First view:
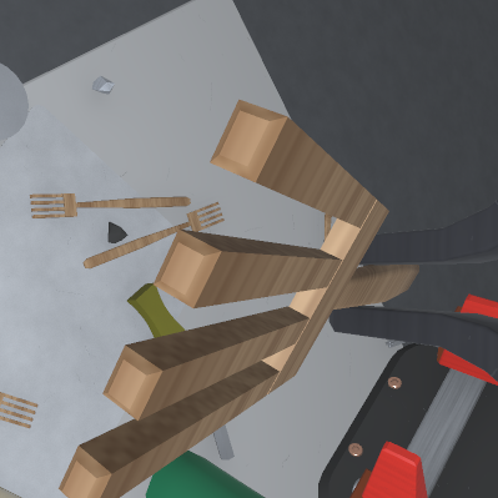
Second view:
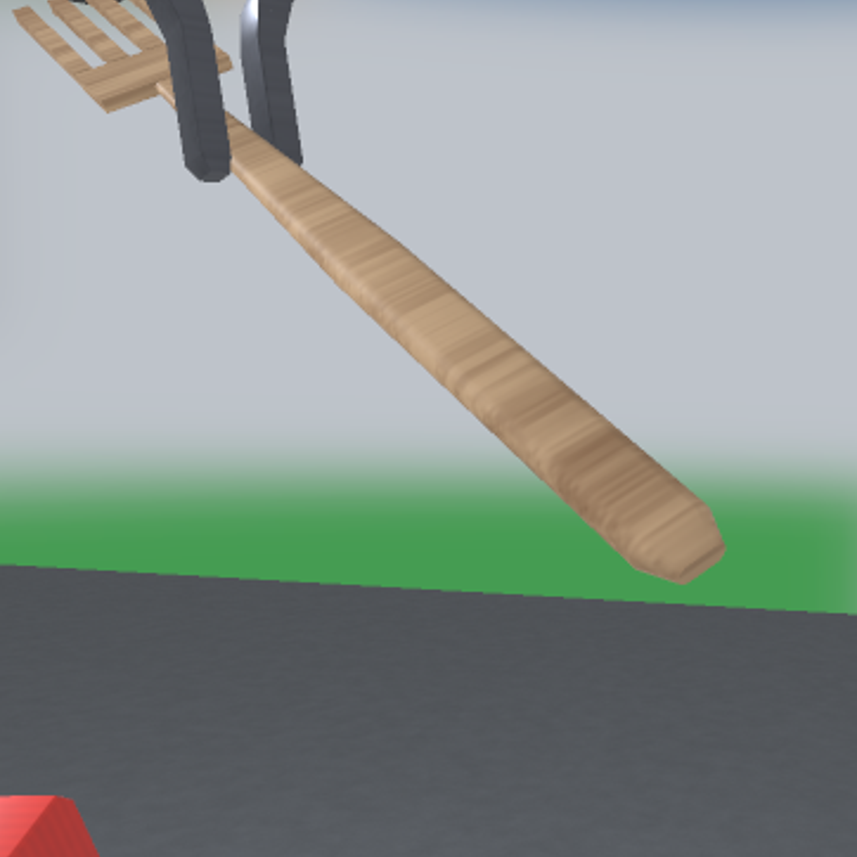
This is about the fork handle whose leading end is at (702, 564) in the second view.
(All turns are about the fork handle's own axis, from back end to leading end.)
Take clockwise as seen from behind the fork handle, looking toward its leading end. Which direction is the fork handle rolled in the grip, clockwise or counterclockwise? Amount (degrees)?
27° clockwise

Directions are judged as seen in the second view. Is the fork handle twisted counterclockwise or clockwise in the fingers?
counterclockwise

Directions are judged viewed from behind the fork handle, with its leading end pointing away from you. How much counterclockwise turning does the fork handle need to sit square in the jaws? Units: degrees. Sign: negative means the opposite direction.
27
